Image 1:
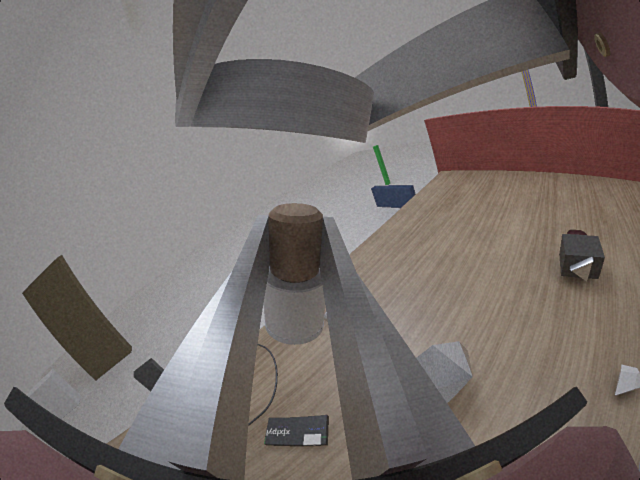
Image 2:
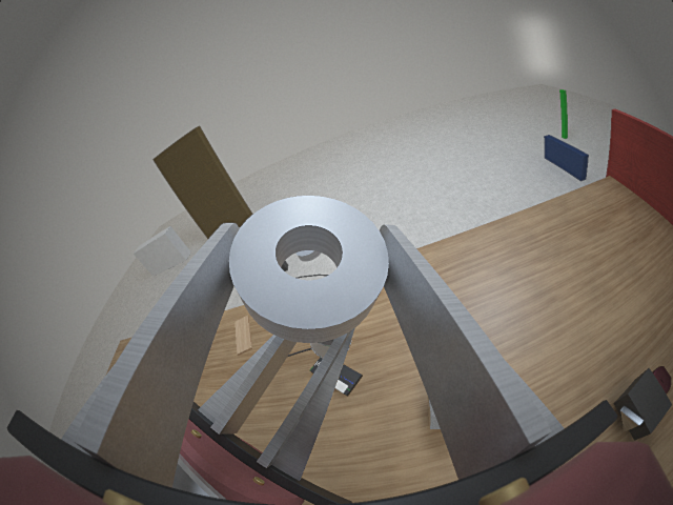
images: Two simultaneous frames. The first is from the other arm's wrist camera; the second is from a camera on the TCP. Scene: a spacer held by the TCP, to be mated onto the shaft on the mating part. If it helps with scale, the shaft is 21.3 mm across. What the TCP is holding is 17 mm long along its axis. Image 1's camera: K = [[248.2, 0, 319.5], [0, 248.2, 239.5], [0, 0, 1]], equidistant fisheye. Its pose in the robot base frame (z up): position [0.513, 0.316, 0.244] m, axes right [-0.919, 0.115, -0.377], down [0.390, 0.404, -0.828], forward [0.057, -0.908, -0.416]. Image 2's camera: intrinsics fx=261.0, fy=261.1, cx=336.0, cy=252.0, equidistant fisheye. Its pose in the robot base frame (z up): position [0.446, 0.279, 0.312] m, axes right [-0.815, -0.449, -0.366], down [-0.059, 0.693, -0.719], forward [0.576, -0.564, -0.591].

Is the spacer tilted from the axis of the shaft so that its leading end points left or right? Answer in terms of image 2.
Left
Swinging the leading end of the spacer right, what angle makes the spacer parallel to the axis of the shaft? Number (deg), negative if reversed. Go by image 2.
3
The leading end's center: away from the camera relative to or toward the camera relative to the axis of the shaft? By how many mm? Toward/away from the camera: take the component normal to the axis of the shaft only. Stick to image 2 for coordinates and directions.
1.9 mm toward
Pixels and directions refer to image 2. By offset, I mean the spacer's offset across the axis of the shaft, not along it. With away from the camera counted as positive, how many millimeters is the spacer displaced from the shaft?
-1.9 mm
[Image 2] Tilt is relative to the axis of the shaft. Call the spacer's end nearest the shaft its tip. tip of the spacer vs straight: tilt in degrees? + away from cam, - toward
+3°
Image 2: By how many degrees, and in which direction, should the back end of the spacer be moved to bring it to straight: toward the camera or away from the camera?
3°, away from the camera
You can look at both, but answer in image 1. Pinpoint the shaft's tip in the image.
(295, 209)
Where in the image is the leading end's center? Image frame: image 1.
(278, 131)
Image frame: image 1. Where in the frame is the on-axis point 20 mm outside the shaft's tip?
(297, 157)
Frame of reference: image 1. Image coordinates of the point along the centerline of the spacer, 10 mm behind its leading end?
(282, 102)
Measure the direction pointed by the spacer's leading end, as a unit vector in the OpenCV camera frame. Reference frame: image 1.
[-0.14, 0.90, 0.40]
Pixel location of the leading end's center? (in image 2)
(308, 274)
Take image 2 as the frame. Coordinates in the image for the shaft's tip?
(331, 302)
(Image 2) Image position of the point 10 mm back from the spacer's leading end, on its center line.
(308, 260)
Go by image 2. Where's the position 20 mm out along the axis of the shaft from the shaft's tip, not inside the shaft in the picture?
(331, 281)
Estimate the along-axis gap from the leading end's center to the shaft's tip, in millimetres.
29.4
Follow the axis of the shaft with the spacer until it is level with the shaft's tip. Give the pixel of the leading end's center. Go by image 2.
(312, 306)
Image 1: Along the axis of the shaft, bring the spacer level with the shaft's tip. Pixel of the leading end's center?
(276, 214)
